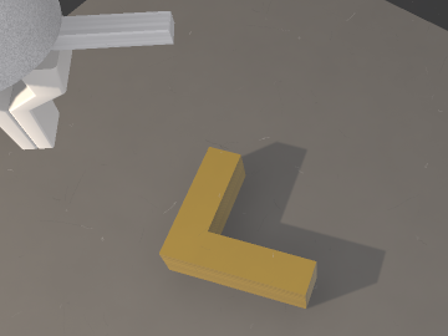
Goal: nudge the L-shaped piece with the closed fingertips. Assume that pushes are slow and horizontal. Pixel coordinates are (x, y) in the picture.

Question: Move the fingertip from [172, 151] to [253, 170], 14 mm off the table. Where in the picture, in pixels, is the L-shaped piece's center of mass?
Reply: [228, 238]

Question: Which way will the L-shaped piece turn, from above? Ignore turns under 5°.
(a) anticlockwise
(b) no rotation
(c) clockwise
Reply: c
